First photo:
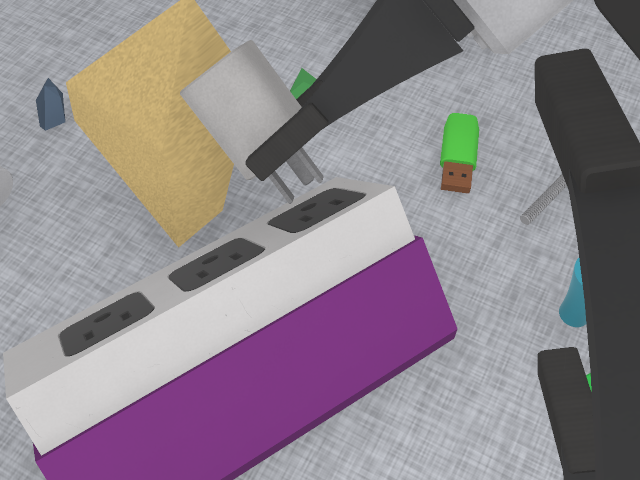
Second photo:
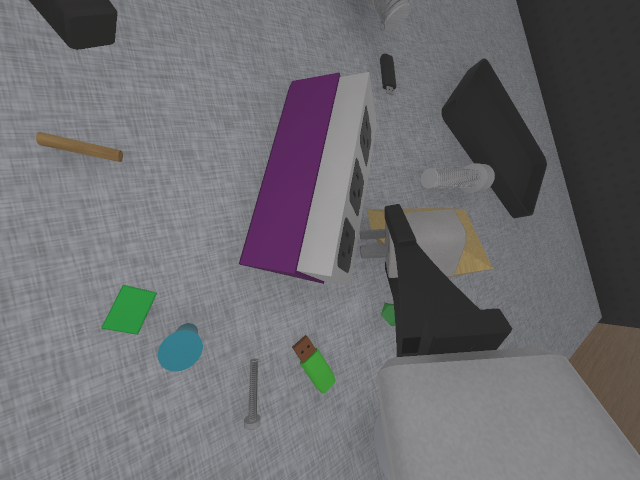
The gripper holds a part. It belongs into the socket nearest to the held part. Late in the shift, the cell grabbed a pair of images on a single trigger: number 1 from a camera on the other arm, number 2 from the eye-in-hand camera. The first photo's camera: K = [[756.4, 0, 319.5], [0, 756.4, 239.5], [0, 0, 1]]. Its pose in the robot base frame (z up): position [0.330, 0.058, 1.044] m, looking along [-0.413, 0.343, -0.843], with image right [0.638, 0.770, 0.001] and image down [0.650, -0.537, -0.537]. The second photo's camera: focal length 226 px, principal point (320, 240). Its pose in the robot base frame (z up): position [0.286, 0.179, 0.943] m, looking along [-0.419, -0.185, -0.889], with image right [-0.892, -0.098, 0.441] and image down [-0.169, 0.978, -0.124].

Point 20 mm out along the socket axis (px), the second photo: (379, 250)
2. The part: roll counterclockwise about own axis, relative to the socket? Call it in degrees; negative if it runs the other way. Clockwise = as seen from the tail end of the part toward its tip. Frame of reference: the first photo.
-29.7
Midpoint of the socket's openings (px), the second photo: (347, 246)
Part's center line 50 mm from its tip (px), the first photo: (219, 69)
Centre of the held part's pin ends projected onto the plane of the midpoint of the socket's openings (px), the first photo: (317, 208)
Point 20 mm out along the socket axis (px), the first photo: (293, 157)
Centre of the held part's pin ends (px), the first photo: (308, 186)
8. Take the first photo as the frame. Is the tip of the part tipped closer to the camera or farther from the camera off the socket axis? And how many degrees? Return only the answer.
Closer, 3.5°
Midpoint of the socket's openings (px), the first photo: (315, 208)
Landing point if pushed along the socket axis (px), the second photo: (346, 246)
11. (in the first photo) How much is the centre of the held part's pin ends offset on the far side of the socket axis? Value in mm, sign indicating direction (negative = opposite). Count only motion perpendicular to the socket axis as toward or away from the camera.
-1.4
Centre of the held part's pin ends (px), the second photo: (360, 248)
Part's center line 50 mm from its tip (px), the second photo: (449, 243)
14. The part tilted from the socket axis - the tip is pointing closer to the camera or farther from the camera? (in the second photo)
Closer
